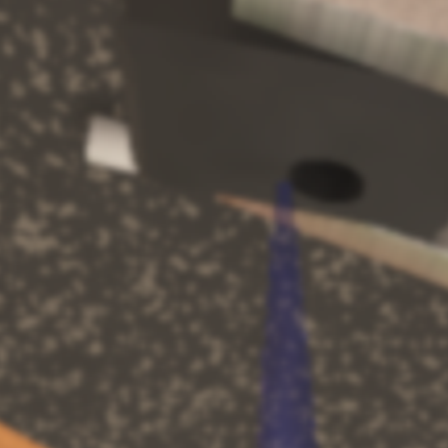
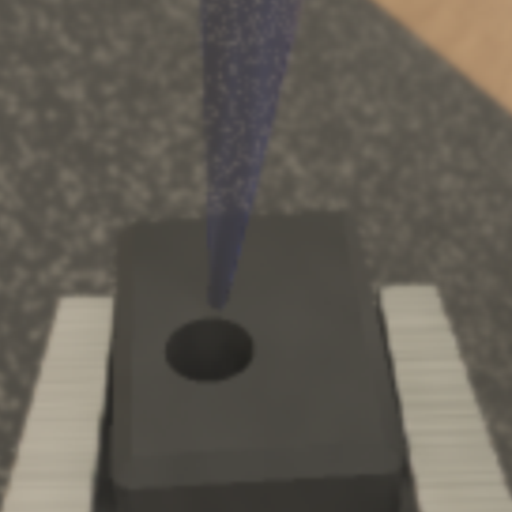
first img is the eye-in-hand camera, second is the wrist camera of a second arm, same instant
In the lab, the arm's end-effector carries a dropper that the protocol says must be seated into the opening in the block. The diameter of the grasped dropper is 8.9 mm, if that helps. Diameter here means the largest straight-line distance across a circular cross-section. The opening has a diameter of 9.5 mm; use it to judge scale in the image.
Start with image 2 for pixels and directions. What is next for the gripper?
Swing the dropper's rear end 5° left and 11° to the far side, pivoting on its tip. Move the dropper 1 mm left and 5 mm to the near side. Then slide it straight in.
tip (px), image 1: (284, 185)
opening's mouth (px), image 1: (326, 182)
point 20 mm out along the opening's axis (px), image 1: (295, 343)
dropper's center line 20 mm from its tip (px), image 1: (285, 345)
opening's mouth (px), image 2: (209, 349)
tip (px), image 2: (217, 303)
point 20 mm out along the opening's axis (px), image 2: (200, 197)
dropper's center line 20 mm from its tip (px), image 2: (231, 174)
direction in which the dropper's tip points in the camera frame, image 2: [-0.08, 0.53, 0.85]
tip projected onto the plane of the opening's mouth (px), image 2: (218, 317)
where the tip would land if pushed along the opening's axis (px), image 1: (287, 168)
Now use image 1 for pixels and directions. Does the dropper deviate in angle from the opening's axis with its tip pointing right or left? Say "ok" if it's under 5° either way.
left
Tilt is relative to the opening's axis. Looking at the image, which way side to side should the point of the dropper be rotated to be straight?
Right
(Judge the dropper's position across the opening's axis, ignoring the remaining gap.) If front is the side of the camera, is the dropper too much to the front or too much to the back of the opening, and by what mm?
Too much to the front, 1 mm.
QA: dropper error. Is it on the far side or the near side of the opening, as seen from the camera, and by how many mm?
Near side, 1 mm
